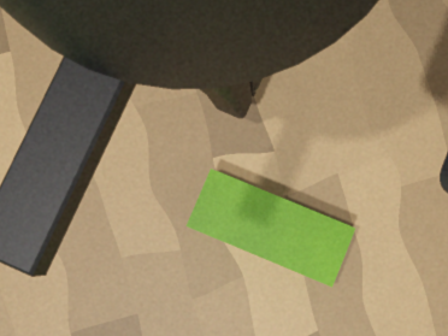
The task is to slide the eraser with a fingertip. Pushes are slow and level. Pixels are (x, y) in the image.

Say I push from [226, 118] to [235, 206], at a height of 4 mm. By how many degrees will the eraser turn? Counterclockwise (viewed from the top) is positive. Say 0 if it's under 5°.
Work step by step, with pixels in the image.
In the image, it goes mostly down.
The center of mass is at [270, 227].
The push's line passes left of the center of mass.
Pushing down, left of the center of mass, turns it counterclockwise.
Answer: 30
